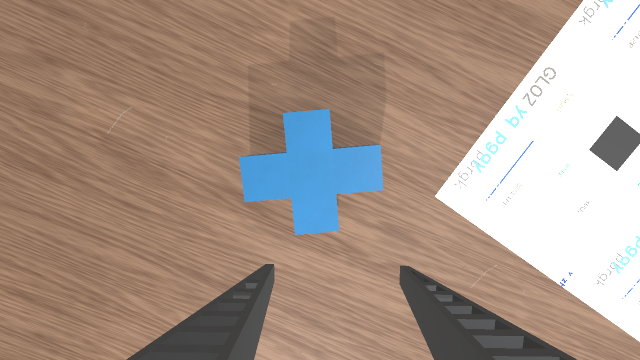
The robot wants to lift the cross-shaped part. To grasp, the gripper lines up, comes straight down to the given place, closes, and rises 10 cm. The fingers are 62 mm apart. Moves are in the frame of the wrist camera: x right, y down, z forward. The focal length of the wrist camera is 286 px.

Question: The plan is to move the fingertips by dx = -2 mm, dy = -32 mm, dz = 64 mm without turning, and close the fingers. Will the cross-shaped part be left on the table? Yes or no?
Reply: Yes

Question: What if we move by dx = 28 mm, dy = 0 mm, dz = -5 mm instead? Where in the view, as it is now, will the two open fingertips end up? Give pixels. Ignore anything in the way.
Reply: (331, 276) and (460, 277)

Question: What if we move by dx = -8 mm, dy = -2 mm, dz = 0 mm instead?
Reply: (258, 268) and (384, 269)

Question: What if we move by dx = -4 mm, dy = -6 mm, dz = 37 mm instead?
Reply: (277, 243) and (376, 245)

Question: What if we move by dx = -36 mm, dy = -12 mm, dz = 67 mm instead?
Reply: (239, 226) and (324, 227)

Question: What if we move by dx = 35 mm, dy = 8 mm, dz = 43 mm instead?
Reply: (339, 264) and (435, 265)

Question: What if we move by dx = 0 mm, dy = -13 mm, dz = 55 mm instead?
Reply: (287, 227) and (377, 228)

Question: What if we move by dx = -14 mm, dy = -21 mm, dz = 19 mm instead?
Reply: (254, 223) and (364, 225)

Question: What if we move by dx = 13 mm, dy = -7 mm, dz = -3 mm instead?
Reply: (300, 260) and (428, 262)
